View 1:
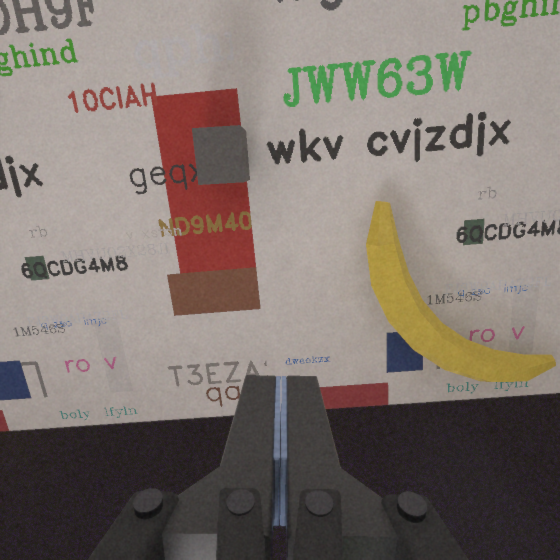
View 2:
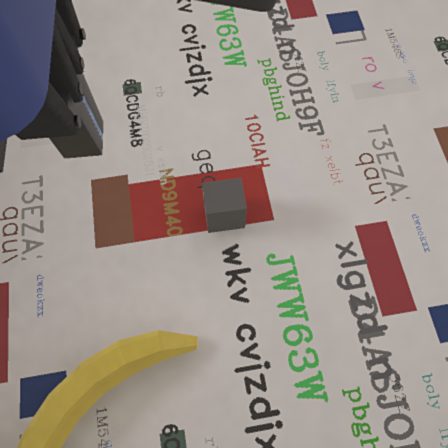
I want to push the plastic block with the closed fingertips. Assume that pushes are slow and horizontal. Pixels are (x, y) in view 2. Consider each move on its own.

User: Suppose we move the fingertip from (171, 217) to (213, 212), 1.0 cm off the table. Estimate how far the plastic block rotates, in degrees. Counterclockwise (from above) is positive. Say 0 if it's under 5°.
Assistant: 0

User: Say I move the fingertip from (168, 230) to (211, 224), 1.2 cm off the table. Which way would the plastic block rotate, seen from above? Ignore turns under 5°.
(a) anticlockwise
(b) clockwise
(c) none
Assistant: a

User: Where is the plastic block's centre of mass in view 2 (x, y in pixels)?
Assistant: (224, 206)

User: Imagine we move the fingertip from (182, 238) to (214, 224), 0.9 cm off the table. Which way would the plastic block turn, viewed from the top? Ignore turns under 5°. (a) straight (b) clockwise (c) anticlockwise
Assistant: c

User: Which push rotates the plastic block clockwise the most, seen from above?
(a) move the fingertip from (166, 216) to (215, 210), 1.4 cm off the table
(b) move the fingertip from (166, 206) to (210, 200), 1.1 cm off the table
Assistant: (b)
